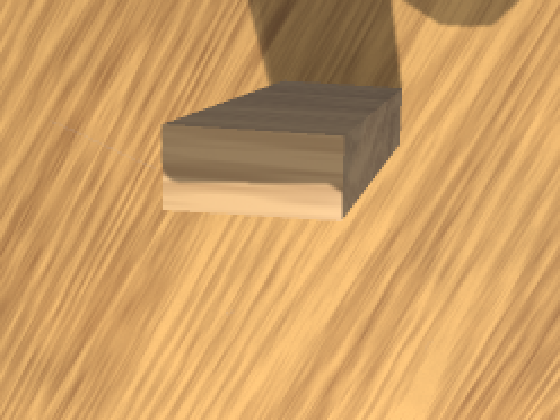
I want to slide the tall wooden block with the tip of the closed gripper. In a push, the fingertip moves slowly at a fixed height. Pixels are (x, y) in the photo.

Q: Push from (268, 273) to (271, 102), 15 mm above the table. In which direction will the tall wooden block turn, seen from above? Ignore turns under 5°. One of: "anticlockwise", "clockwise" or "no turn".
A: clockwise
